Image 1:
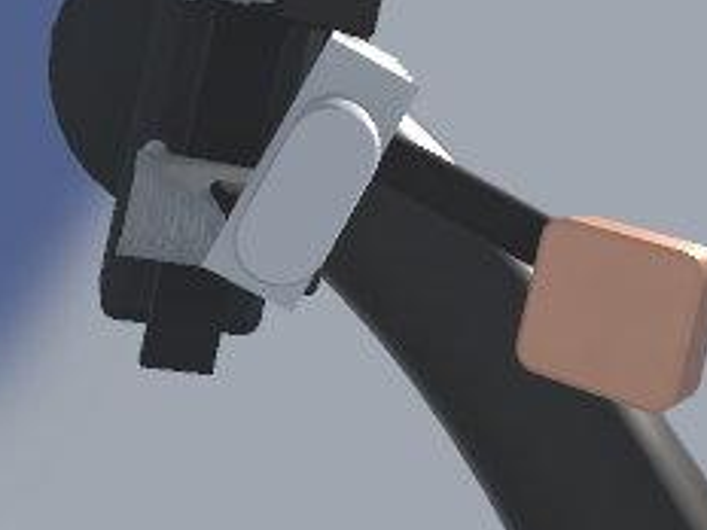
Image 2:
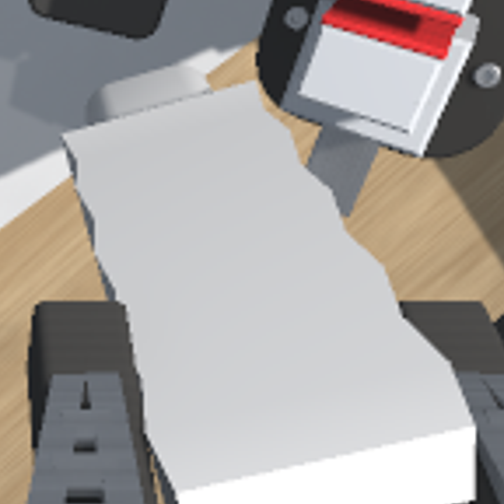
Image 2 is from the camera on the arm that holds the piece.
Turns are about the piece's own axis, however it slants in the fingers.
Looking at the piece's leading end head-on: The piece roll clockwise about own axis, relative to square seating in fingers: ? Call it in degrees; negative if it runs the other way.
17
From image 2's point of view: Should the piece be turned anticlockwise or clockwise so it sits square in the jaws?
clockwise
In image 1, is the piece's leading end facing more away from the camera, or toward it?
toward
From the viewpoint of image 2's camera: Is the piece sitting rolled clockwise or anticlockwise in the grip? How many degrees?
anticlockwise, 17°
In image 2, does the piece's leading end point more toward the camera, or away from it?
away
